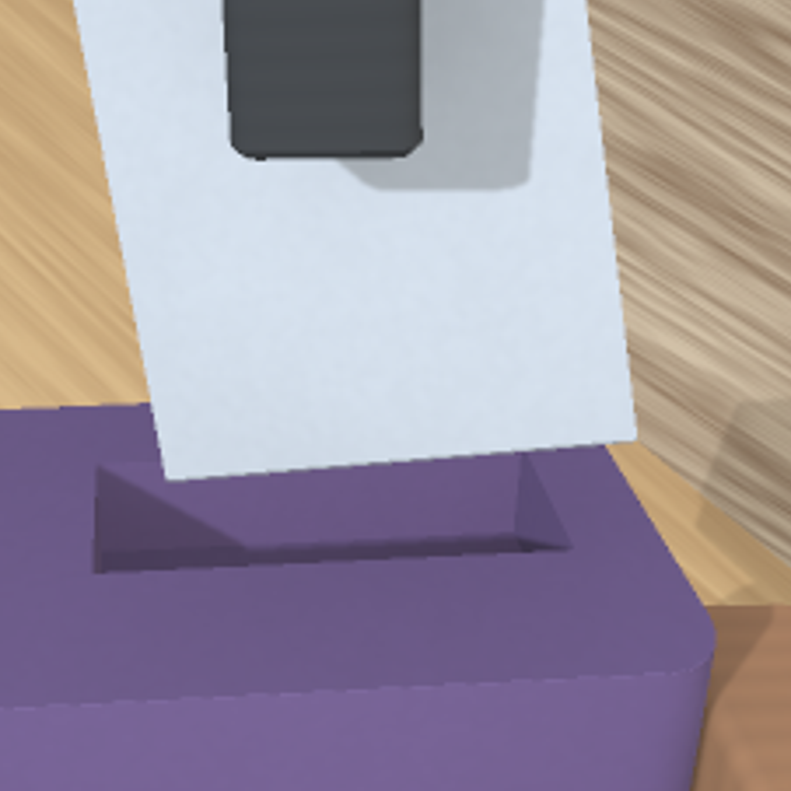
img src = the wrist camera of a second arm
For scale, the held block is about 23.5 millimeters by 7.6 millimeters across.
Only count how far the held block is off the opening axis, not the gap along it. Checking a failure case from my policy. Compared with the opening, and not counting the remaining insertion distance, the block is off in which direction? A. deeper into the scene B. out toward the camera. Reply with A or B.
A
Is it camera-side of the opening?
No.
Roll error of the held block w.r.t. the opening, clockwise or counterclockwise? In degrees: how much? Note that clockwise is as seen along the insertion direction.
clockwise, 11°
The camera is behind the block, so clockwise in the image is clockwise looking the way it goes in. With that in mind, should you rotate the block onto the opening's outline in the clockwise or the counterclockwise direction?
Rotate it in the counterclockwise direction.
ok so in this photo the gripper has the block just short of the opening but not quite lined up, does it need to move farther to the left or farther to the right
farther to the left
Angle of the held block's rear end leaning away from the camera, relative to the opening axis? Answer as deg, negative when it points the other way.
9
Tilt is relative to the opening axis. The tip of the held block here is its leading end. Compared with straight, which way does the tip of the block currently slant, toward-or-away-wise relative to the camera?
Toward the camera
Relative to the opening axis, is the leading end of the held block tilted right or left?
right
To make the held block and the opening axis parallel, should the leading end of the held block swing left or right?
left
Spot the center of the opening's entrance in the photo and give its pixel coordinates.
(322,504)
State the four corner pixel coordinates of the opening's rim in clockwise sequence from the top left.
(96,464), (521,444), (575,550), (92,573)
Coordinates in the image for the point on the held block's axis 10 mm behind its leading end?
(364,252)
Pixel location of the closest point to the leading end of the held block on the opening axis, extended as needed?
(323,437)
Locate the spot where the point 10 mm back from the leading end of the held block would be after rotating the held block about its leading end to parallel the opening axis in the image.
(401,263)
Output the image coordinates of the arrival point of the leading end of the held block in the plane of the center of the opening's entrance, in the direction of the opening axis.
(389,497)
